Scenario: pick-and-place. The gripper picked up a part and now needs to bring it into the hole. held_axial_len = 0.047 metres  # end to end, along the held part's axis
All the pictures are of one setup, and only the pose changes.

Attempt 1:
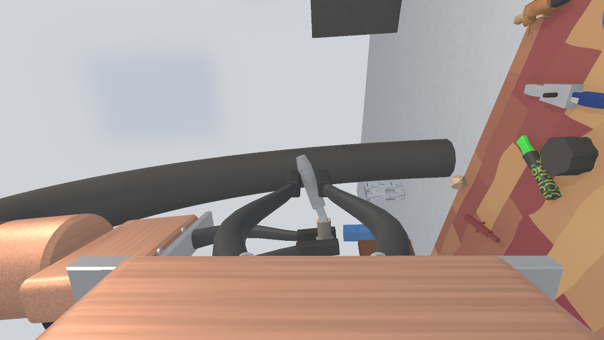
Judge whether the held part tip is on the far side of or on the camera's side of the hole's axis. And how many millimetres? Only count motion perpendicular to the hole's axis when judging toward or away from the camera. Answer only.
4 mm to the camera's side

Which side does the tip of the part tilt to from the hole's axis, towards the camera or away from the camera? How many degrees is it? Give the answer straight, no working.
1.8° away

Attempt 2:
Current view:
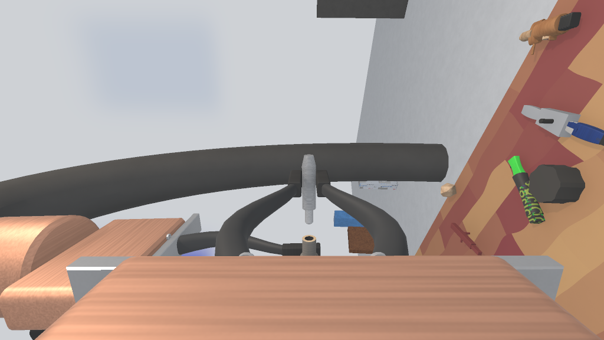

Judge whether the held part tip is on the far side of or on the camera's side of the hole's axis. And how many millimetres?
0 mm

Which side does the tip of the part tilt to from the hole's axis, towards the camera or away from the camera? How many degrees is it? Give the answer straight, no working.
0.0°

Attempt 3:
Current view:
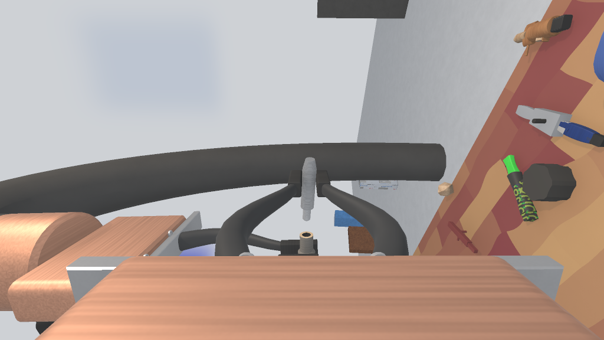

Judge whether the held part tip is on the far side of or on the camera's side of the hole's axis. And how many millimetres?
1 mm to the far side

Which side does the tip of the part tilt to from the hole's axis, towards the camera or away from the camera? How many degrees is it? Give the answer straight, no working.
12.8° away

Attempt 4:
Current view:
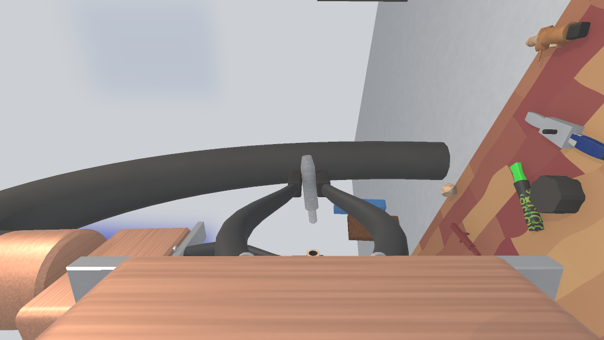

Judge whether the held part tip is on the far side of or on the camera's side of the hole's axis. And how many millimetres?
2 mm to the far side

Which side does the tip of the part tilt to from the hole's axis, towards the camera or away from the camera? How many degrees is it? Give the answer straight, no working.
0.2° away
